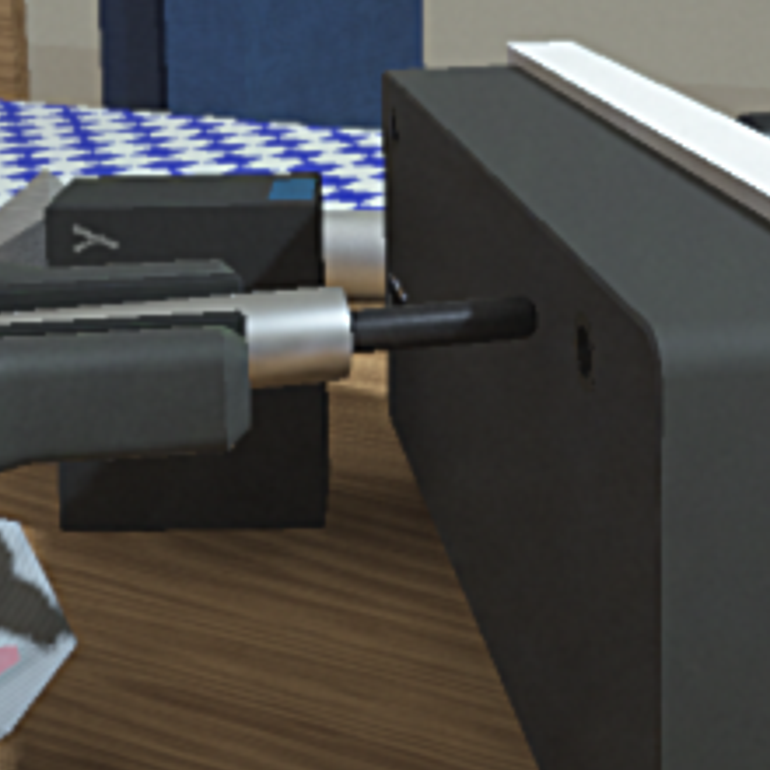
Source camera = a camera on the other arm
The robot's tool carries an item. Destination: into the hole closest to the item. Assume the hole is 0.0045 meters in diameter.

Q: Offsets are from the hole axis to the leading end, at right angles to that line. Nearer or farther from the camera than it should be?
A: farther
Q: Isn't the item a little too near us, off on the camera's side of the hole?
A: No
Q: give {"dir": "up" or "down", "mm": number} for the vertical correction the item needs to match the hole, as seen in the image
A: {"dir": "down", "mm": 3.4}
